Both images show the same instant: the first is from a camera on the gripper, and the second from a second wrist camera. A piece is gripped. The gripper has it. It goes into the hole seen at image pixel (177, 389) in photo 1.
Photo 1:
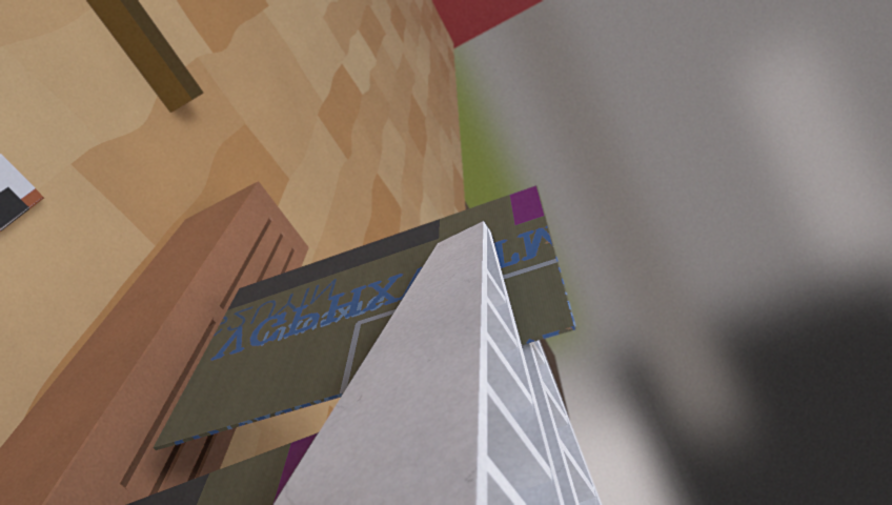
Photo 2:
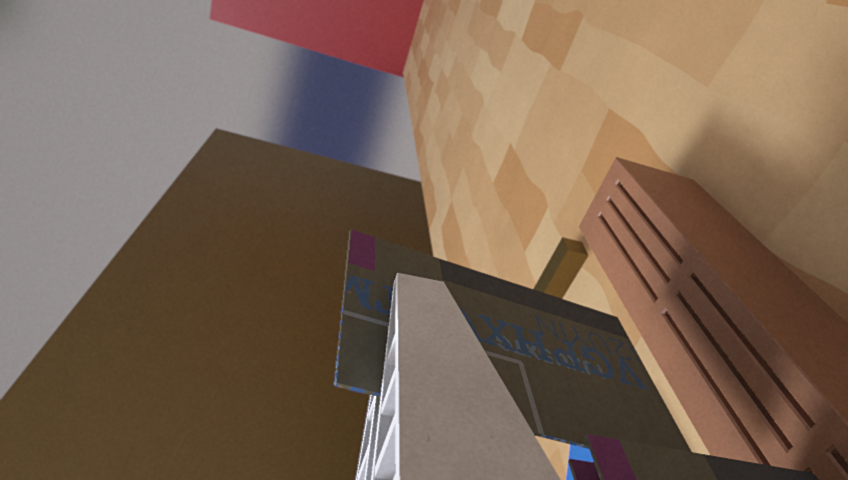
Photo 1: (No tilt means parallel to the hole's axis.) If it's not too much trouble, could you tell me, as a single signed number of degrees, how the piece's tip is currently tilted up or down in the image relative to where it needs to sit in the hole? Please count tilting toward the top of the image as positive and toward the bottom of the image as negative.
+5°
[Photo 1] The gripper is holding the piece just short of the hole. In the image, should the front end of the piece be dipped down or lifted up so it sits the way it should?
down
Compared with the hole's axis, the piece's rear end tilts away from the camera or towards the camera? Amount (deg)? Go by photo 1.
3 deg away
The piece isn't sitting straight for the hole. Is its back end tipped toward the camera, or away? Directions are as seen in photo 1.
Away
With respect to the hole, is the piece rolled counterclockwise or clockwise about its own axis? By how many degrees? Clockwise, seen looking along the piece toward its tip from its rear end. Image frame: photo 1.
0 deg
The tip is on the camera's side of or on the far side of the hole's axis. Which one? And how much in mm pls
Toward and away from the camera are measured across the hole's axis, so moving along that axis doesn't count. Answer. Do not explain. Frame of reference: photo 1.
3.1 mm to the camera's side
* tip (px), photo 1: (203, 356)
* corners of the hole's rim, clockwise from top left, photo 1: (213, 320), (216, 324), (129, 483), (124, 479)
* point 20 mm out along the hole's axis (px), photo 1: (241, 362)
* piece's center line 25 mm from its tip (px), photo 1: (295, 326)
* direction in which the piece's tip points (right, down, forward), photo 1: [-0.93, 0.31, 0.21]
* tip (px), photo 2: (653, 384)
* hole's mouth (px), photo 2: (707, 377)
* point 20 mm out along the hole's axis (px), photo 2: (642, 364)
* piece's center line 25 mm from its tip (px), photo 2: (574, 361)
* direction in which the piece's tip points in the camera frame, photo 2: [0.92, 0.31, 0.26]
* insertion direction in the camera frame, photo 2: [0.95, 0.23, 0.21]
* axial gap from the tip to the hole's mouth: 13.2 mm
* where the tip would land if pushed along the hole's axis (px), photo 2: (696, 393)
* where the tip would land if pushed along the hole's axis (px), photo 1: (161, 375)
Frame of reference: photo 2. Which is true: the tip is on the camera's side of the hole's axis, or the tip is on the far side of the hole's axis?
far side
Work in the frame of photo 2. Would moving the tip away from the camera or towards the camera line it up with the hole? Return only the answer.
towards
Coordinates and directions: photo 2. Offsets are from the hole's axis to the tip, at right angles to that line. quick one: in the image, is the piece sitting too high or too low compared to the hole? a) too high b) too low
b
